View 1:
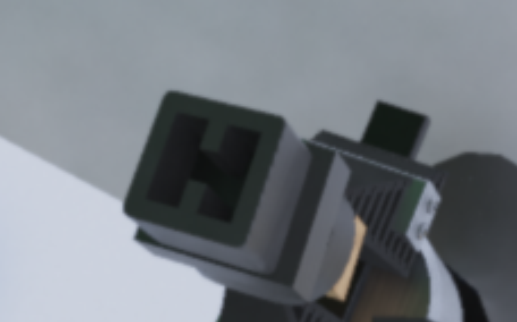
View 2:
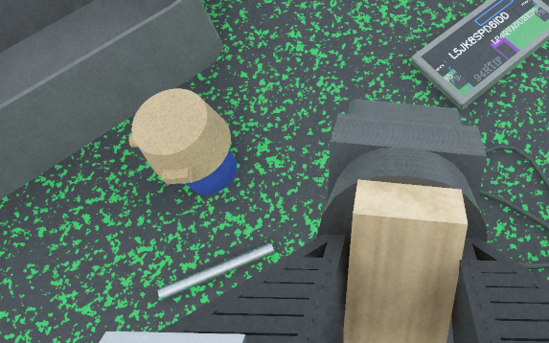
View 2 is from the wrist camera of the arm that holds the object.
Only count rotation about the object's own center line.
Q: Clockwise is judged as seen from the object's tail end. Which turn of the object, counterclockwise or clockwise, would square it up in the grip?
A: counterclockwise

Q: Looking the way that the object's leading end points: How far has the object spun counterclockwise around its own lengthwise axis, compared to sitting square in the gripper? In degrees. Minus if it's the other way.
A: -5

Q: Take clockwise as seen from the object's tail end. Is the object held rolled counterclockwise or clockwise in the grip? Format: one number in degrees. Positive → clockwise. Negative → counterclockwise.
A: 5

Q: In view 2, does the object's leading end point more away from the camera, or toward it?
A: away
